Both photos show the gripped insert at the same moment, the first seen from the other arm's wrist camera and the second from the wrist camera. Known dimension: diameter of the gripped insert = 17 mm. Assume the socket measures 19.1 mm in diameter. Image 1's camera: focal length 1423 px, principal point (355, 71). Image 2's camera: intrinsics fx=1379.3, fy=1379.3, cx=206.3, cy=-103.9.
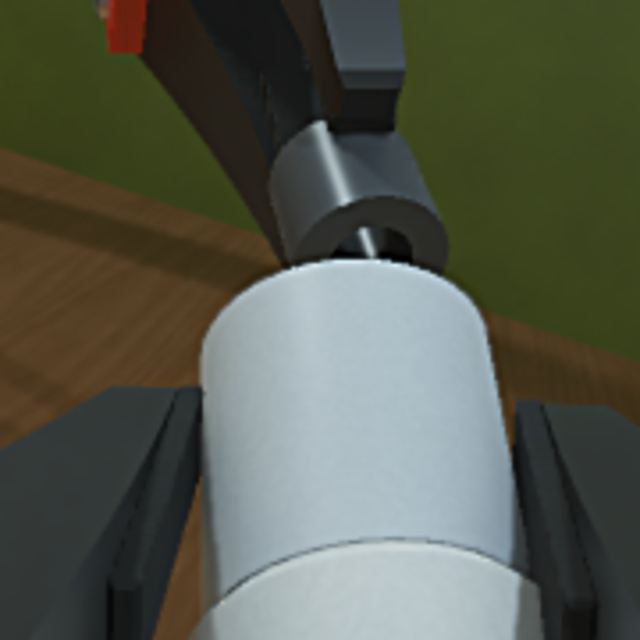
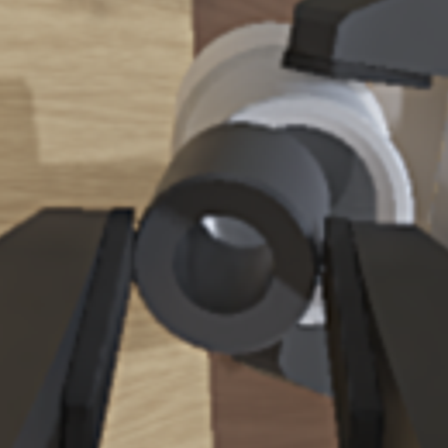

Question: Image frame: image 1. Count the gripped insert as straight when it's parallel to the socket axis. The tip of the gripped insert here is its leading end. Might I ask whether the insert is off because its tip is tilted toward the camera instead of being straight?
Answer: Yes
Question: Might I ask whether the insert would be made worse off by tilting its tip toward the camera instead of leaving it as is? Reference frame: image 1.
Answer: Yes
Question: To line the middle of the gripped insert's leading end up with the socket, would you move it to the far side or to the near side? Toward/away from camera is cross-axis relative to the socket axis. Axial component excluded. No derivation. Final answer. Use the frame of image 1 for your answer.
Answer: Near side
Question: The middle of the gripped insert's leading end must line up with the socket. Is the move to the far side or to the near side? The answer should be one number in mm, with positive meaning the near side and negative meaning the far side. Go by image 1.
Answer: 7.8
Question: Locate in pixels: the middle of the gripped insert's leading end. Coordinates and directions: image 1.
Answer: (371, 261)
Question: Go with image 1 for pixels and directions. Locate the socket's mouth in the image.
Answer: (344, 354)
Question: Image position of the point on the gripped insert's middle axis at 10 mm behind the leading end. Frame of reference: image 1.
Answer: (351, 204)
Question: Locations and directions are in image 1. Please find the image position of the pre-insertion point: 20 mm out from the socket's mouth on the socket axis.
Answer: (329, 200)
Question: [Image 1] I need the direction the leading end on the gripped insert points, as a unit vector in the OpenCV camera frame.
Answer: [0.21, 0.52, -0.83]
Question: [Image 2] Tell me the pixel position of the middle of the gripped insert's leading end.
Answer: (244, 203)
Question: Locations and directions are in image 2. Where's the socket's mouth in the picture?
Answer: (296, 211)
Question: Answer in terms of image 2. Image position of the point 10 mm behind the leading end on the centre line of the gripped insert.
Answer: (231, 241)
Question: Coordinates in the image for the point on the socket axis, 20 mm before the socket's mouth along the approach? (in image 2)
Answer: (311, 265)
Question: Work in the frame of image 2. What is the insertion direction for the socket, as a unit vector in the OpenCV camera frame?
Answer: [-0.01, -0.04, 1.00]
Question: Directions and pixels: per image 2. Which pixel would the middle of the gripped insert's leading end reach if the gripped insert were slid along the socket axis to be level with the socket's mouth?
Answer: (238, 161)
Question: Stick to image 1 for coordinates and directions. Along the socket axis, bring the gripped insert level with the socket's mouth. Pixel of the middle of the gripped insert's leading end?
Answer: (388, 401)
